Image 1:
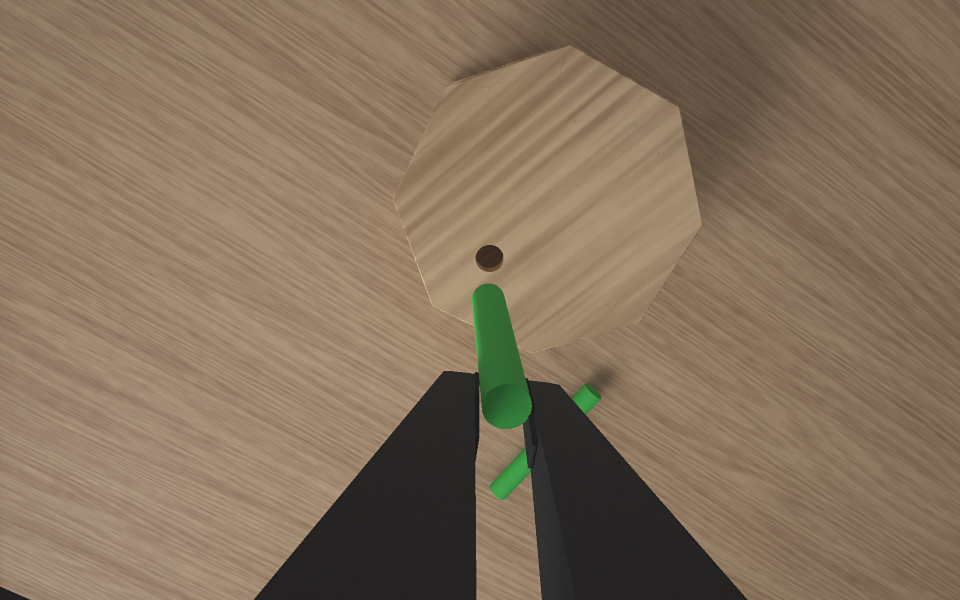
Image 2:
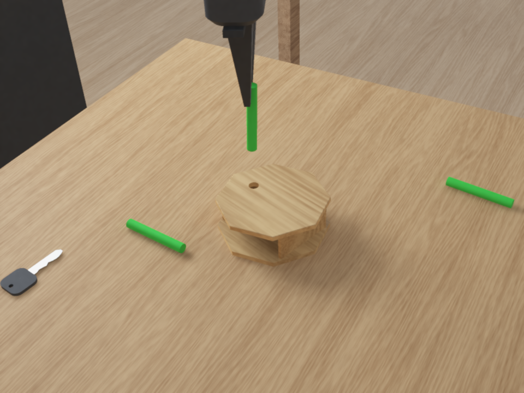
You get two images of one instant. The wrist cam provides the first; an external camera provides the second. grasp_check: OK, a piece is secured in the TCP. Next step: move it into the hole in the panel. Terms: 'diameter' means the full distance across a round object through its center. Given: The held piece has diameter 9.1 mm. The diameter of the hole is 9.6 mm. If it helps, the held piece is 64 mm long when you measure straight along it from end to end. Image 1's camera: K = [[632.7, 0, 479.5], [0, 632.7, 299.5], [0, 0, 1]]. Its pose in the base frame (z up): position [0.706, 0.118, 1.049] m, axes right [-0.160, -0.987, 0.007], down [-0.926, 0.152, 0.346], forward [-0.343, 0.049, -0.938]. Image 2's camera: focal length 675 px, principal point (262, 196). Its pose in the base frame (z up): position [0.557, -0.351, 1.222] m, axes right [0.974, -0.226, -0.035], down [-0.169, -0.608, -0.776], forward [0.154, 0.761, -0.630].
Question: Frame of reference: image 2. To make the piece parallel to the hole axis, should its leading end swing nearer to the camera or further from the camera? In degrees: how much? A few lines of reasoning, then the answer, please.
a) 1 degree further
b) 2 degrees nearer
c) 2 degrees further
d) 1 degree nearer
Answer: If it were straight, the piece would be seen about 55° from end-on
It's seen about 53° from end-on
Its tail end leans 55 - 53 = 2° nearer to the camera, so its leading end points further from the camera
=> b

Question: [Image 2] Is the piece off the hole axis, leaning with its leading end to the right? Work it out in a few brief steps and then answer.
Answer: Leading end at (251, 148)
50 mm back along its center line: (251, 99)
If it were straight, that would be at (249, 98)
The difference has a component of 2.6 px to the right
At about 1.21 px/mm, that's 2.6 / 1.21 = 2.1 mm
Its tail end leans asin(2.1 / 50) = 2° that way, so its leading end points to the left
=> no

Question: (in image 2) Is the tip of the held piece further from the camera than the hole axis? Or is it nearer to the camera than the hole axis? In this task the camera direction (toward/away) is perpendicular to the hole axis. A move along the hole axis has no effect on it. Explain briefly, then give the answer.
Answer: Image 2: leading end at (251, 148), hole at (253, 185)
Image 1: leading end at (488, 299), hole at (489, 258)
Let g be the gap along the axis, d the offset away from image 2's camera, and s the offset to the right in image 2
s ≈ 0.1 mm
In image 2 it looks 32.2 mm out along the axis: 0.79 g + 0.62 d = 32.2
In image 1 it looks -1.2 mm across the axis (right is positive): -0.99 d + 0.1 s = -1.2
Solving: g = 39.8 mm, d = 1.2 mm
=> further

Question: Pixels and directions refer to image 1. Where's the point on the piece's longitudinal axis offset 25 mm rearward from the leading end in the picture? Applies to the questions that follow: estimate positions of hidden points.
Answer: (493, 330)

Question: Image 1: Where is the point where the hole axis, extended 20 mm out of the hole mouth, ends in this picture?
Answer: (491, 277)

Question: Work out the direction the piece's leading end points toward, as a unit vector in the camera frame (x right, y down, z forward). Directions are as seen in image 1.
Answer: [-0.04, -0.31, 0.95]

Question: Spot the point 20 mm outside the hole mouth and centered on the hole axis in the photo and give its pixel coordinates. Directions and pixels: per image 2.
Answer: (252, 167)

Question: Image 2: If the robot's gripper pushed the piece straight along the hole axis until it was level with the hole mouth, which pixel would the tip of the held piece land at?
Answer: (253, 184)

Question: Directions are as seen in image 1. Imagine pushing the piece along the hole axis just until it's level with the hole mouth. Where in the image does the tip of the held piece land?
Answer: (485, 258)

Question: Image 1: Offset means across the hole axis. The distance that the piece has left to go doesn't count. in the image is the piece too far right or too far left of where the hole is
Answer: too far left
